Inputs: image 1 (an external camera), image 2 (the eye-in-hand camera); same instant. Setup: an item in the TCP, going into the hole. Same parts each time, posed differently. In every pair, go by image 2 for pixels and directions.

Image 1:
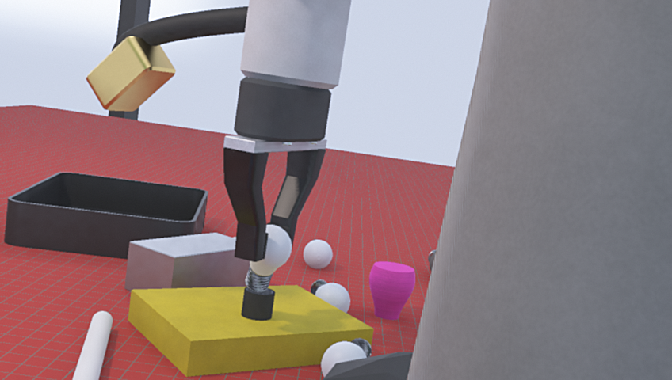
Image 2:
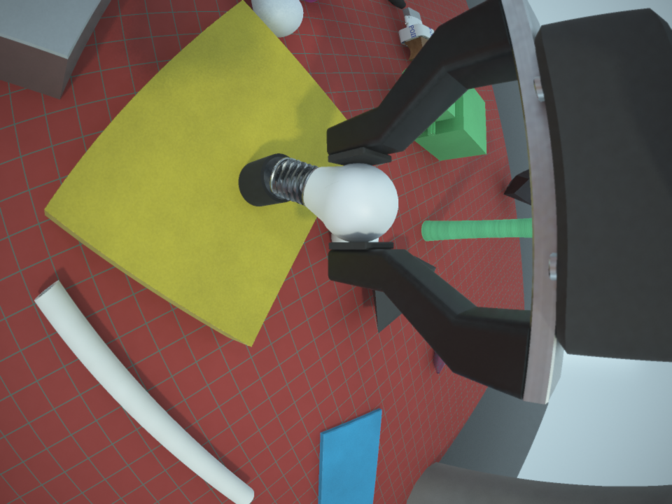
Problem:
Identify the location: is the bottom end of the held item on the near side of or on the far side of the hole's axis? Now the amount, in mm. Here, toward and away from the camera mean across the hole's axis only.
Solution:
near side, 2 mm

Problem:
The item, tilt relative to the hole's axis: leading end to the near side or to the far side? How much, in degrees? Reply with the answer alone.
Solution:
near side, 13°

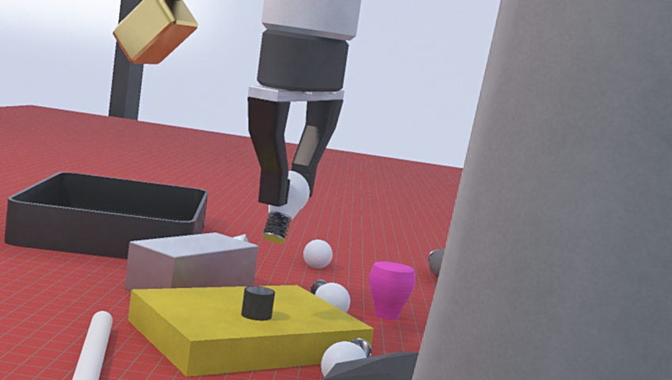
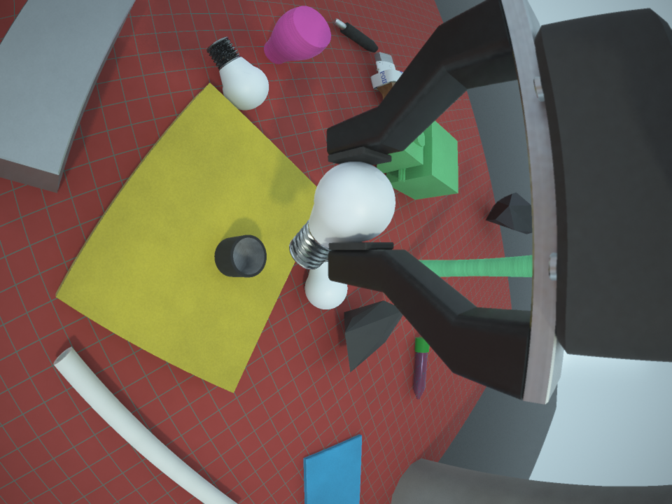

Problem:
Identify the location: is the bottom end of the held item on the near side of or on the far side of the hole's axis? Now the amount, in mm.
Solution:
far side, 4 mm

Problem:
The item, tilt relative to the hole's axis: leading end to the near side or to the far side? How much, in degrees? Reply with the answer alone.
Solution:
far side, 2°

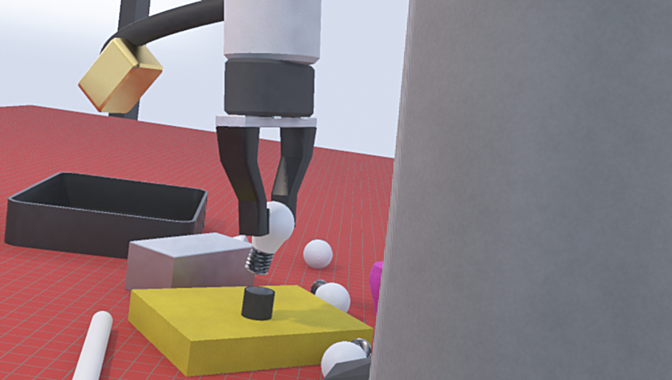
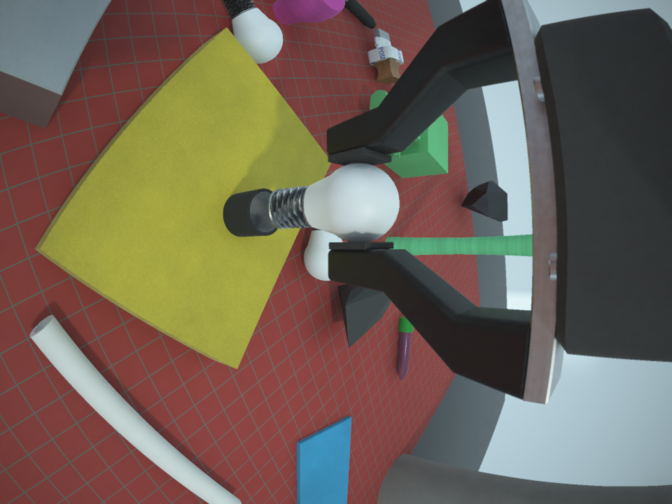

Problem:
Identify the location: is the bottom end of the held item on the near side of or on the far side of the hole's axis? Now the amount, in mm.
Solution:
near side, 4 mm

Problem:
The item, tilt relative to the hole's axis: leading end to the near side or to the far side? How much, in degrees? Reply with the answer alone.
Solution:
near side, 12°

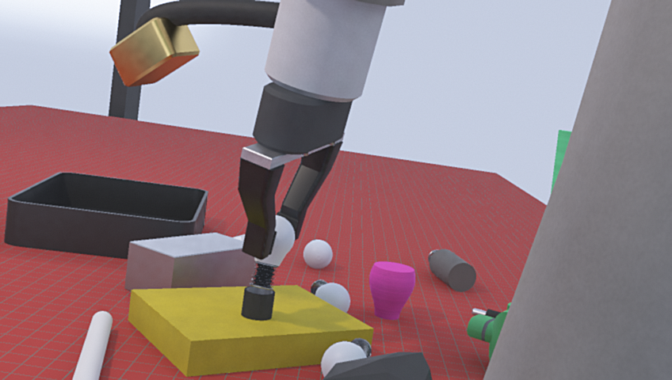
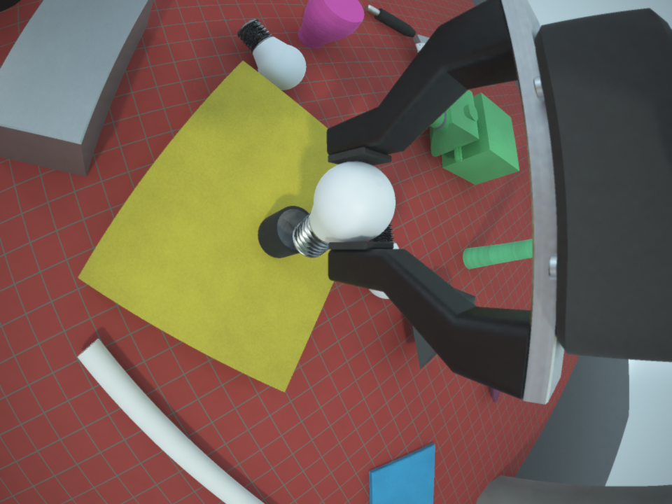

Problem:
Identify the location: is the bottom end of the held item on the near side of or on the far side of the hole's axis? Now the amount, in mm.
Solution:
far side, 1 mm
